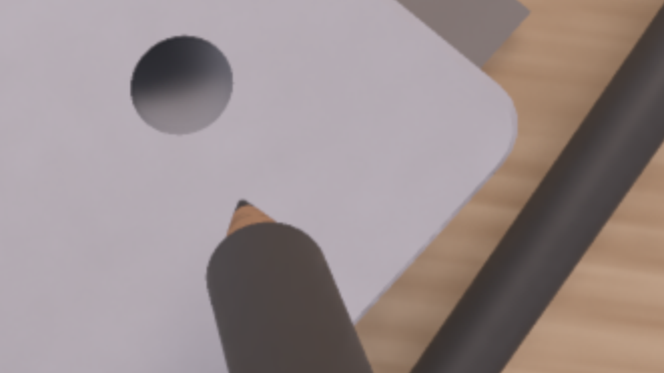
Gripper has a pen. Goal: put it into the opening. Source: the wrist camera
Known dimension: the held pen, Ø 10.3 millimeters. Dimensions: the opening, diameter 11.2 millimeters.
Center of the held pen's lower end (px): (242, 204)
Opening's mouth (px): (181, 85)
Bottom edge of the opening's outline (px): (178, 134)
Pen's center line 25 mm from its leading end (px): (282, 322)
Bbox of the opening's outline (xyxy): [130, 35, 233, 134]
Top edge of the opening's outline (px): (184, 35)
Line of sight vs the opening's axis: 20 degrees
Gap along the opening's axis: 25.0 mm
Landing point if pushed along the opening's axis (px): (184, 128)
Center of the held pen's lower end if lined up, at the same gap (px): (240, 155)
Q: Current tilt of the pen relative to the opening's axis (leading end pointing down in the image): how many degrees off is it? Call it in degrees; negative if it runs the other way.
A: -3
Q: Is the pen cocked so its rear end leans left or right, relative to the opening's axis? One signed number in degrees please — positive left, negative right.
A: 7
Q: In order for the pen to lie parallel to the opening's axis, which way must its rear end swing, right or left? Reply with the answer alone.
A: Right
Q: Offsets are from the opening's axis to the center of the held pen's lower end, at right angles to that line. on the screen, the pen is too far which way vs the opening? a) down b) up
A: a
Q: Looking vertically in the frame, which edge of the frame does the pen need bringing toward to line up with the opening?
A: The top edge
